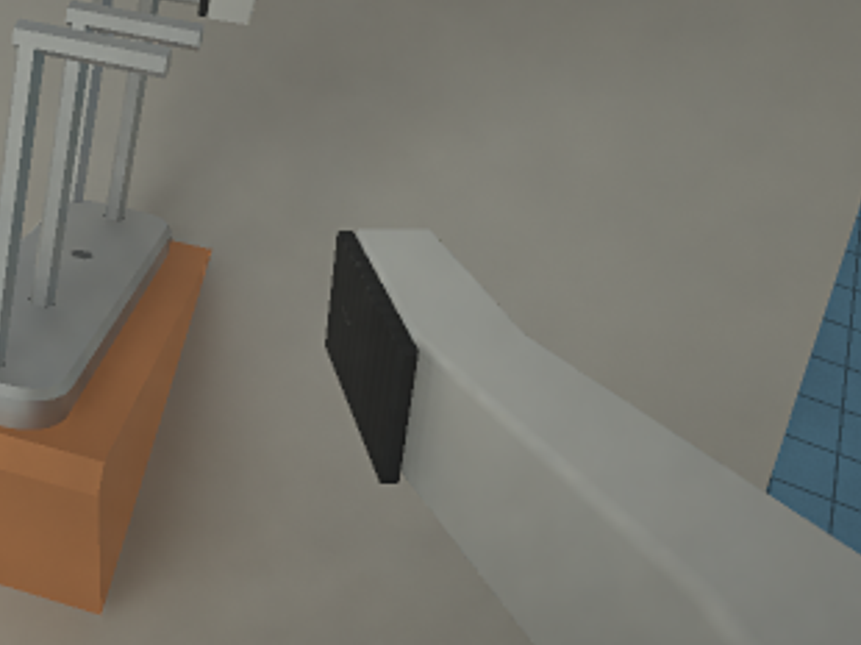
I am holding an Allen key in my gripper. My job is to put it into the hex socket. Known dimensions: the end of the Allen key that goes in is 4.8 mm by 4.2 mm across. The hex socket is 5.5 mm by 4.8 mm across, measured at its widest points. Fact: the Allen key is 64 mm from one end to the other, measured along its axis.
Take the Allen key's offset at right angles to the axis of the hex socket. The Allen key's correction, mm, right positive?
3.7 mm
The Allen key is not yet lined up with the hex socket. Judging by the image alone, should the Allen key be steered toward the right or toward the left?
Toward the right
